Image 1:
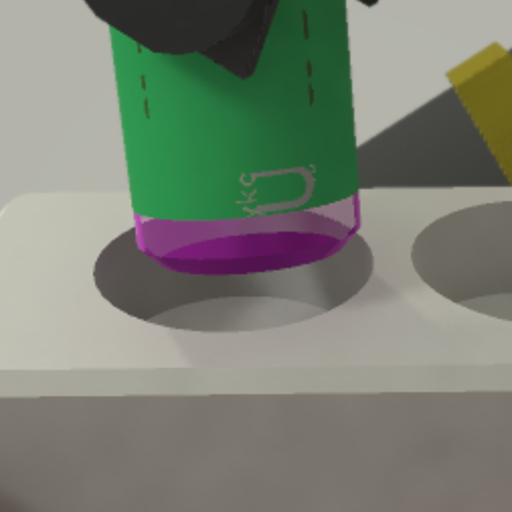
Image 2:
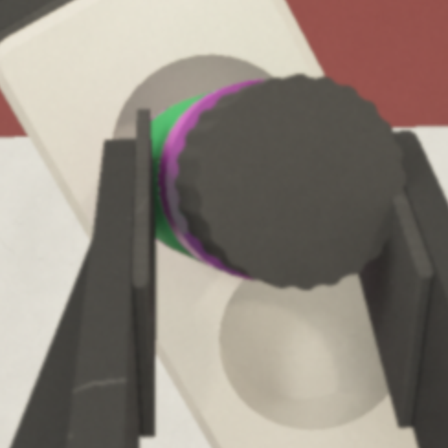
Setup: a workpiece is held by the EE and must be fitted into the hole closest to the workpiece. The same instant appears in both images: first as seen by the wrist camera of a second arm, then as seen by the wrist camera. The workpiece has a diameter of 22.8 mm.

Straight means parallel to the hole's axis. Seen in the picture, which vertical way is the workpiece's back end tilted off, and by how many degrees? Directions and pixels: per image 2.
Up, 10°
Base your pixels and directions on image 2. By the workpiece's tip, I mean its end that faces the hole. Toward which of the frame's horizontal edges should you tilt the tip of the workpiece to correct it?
Toward the top edge
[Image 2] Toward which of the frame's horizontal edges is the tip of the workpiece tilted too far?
Toward the bottom edge
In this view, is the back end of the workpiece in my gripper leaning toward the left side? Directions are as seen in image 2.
No
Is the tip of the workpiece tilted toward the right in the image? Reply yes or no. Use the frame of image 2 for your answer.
no
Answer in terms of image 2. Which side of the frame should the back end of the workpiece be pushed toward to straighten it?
Left
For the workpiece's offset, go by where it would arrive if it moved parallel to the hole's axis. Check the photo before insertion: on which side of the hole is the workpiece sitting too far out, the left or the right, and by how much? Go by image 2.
The left, 1.5 mm
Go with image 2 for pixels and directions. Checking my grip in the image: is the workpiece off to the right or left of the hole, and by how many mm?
Left, 1.5 mm
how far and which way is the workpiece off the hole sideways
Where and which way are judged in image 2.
1.5 mm left
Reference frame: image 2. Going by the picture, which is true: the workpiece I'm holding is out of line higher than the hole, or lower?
lower
